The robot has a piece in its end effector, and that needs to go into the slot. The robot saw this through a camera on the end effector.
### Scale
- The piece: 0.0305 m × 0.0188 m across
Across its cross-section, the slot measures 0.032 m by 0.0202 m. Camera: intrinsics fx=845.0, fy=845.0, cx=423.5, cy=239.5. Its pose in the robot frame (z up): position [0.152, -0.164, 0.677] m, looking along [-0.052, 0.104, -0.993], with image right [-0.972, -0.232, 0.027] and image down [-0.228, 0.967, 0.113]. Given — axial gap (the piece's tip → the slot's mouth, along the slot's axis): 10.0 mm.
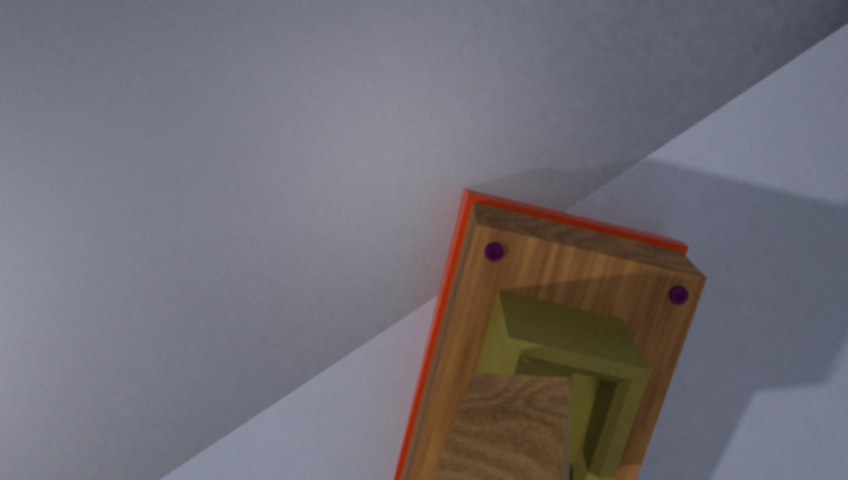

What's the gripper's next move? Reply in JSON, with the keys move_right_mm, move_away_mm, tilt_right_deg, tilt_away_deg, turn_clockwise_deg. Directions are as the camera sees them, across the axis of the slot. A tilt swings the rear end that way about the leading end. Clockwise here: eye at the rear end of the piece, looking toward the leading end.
{"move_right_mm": 6.2, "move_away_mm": 6.8, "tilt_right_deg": 10, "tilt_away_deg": 5, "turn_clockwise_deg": 15}

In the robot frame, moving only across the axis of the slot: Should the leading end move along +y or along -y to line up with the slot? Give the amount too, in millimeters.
+y, 3.1 mm

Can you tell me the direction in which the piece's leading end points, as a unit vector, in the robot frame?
[-0.19, -0.16, -0.97]

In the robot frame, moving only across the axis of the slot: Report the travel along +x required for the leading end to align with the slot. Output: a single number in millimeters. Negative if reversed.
-8.6

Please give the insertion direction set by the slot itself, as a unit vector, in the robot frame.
[0.00, -0.17, -0.99]

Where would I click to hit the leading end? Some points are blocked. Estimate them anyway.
[521, 445]

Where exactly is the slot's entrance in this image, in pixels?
[552, 442]

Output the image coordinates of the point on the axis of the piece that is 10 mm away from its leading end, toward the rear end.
[516, 469]

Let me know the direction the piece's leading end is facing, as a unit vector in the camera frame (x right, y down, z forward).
[0.20, -0.22, 0.95]

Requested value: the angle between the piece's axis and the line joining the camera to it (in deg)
27 degrees

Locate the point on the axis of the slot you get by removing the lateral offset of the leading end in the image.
[558, 468]

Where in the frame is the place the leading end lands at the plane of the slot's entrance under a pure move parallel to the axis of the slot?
[517, 421]
